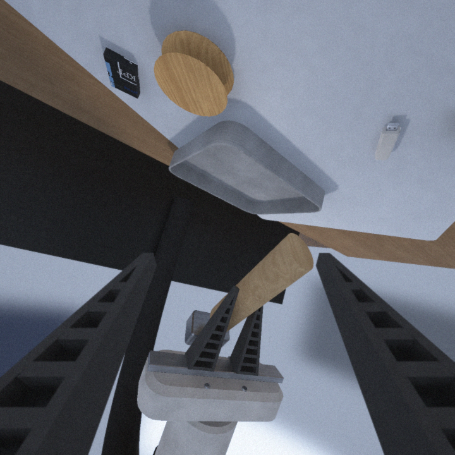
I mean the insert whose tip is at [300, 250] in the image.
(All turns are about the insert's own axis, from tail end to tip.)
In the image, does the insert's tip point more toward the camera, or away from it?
Toward
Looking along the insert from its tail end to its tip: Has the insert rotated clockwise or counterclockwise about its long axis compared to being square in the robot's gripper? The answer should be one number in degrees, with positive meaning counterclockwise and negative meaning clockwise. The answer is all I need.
-6
